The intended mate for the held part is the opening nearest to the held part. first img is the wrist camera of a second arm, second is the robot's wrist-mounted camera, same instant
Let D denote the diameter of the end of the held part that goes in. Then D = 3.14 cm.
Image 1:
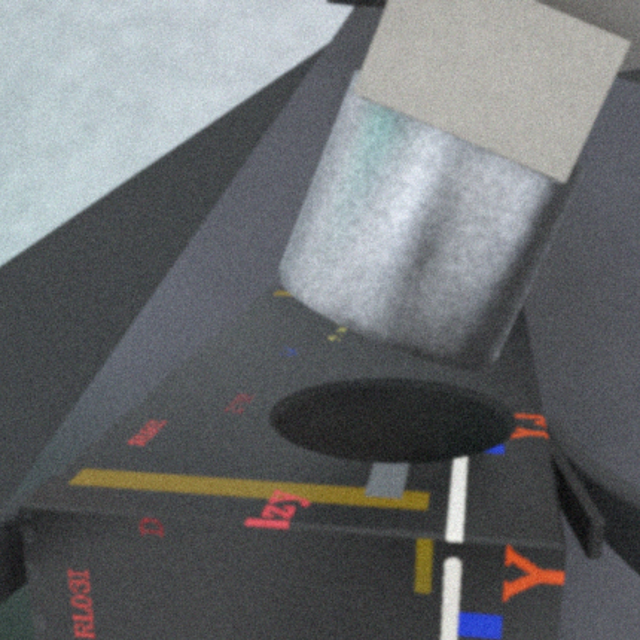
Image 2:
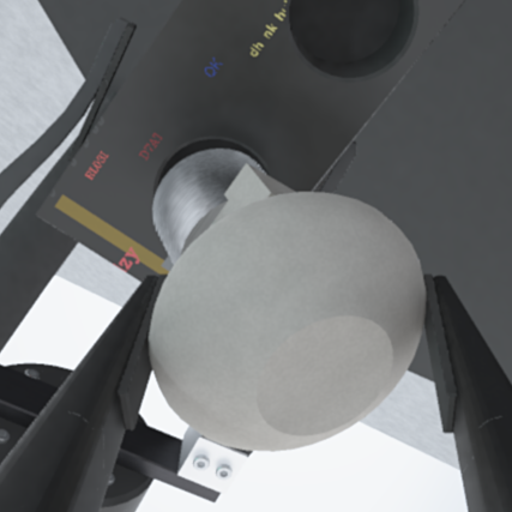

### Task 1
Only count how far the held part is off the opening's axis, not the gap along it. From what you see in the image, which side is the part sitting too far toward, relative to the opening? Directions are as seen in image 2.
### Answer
The left
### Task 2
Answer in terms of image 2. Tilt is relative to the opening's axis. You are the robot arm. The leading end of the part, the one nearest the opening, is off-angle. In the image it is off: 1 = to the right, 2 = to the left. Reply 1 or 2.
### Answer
2
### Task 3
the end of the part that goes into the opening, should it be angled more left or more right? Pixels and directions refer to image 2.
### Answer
right
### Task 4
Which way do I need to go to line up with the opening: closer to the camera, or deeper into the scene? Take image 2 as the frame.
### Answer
Deeper into the scene.
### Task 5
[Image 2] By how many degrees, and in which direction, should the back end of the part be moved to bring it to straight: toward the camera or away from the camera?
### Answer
4°, toward the camera
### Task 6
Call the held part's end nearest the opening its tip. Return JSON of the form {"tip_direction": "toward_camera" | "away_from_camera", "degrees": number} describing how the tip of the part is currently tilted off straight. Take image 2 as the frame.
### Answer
{"tip_direction": "toward_camera", "degrees": 4}
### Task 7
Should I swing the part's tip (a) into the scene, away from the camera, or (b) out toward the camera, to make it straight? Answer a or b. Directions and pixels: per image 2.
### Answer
a
